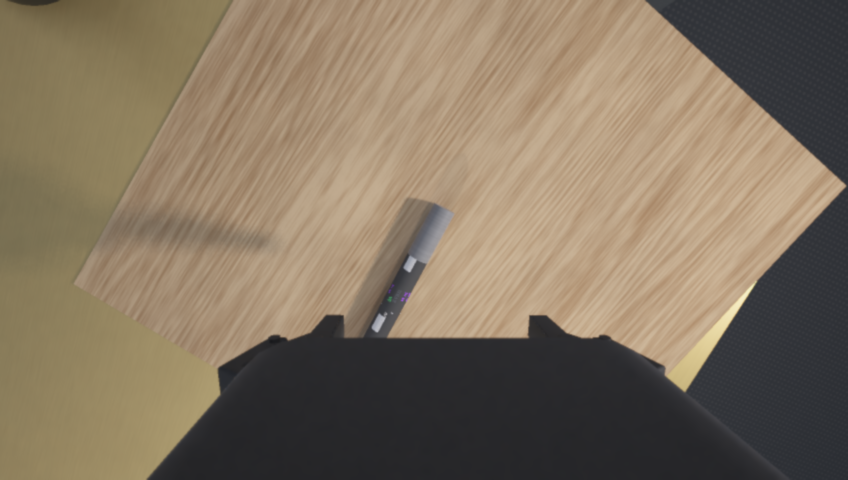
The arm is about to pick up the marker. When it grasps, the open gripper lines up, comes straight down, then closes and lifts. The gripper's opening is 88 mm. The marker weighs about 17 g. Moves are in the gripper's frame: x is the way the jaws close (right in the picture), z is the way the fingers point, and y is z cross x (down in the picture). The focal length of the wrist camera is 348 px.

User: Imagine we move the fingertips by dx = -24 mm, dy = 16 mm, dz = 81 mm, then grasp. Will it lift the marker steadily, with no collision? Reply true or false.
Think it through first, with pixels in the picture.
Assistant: Open fingertips: [334, 296] and [457, 296]
Their height above the table: 13 mm
Way in: clear.
The fingers overlap it by 3 mm from their tips.
They meet a corner or a slope.
That's too steep for friction to hold.
Answer: false

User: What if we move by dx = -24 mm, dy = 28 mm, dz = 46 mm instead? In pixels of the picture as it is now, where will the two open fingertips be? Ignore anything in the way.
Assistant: [321, 334] and [463, 334]

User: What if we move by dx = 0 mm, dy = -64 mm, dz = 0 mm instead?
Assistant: [339, 189] and [538, 190]
